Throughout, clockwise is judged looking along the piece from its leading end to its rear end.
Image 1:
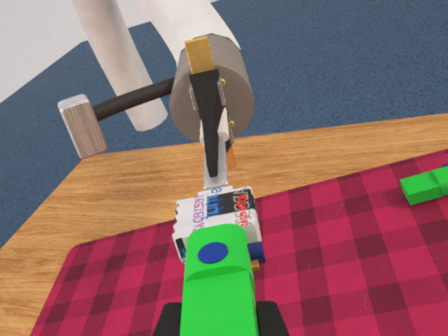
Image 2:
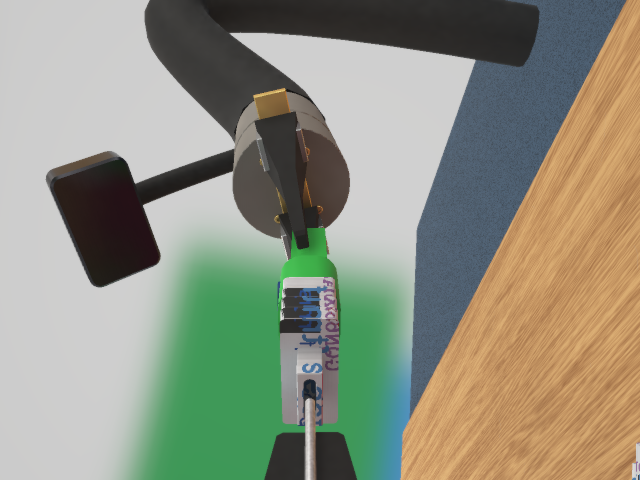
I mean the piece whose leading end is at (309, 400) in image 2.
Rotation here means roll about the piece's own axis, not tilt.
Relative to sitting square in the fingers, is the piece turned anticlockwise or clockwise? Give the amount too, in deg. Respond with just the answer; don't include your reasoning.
12 degrees clockwise
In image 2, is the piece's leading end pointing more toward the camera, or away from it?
Toward
